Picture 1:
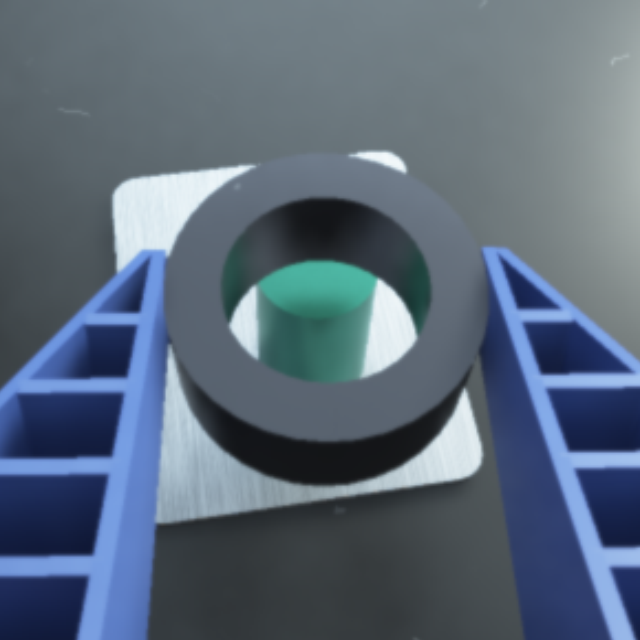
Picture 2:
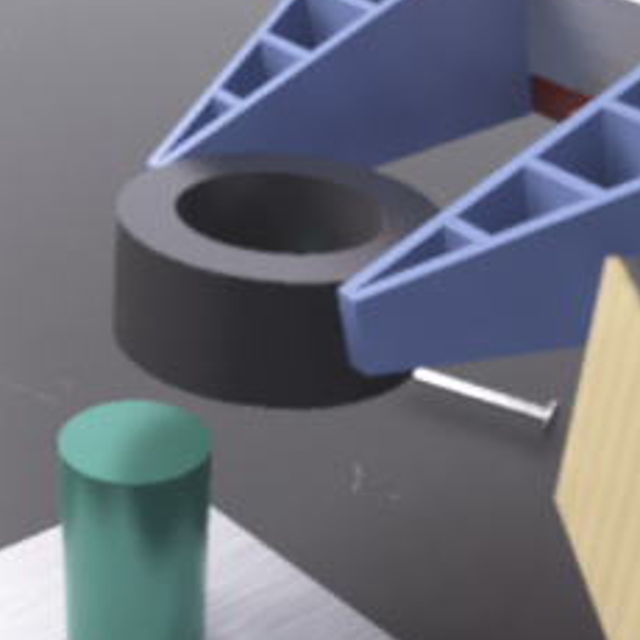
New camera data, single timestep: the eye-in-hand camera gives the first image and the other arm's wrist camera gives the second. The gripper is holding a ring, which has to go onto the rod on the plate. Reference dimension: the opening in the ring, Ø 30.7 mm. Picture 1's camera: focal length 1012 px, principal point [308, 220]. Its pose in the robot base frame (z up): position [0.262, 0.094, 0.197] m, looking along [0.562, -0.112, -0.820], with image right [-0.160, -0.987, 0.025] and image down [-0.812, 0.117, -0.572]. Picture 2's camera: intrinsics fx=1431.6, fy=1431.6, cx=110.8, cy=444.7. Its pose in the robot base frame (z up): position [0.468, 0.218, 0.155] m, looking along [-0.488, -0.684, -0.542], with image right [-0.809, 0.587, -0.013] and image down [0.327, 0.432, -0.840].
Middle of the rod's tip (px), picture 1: [317, 264]
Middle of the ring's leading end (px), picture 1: [322, 343]
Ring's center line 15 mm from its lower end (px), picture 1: [325, 299]
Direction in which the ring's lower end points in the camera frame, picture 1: [-0.02, 0.53, 0.84]
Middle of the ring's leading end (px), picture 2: [268, 331]
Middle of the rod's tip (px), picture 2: [134, 440]
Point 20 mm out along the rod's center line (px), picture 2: [134, 322]
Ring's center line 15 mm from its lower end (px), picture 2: [277, 240]
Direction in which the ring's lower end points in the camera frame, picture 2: [-0.03, 0.85, 0.53]
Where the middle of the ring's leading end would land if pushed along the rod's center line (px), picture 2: [264, 402]
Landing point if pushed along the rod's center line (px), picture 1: [319, 377]
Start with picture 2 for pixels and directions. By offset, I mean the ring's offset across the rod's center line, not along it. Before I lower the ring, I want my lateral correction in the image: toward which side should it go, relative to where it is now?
The left.
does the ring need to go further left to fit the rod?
yes
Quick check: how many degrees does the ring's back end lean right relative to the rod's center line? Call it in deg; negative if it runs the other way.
+2.5
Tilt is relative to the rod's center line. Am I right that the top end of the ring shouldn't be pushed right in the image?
Yes
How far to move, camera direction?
12.0 mm toward the camera.
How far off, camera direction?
12.0 mm too far from the camera.
